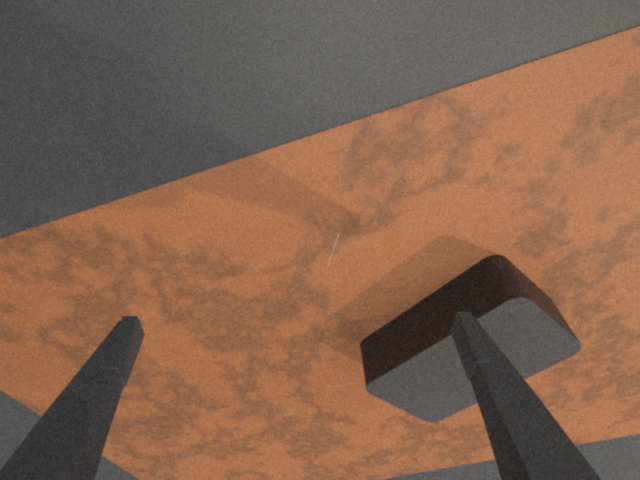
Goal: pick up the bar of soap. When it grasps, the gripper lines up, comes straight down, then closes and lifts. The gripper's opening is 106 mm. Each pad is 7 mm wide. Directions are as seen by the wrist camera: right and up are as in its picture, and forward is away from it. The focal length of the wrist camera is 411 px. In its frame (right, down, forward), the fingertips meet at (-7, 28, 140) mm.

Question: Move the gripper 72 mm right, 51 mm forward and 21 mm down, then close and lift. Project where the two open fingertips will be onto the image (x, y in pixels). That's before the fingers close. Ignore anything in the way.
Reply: (347, 348) and (571, 345)

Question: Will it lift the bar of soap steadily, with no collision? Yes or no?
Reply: Yes

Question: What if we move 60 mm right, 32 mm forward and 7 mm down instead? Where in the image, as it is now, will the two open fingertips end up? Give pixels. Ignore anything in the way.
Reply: (321, 324) and (569, 321)

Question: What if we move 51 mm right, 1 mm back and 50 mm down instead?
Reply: (295, 477) and (603, 467)

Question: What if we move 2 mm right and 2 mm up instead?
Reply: (148, 320) and (459, 316)

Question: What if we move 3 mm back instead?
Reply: (137, 327) and (455, 322)
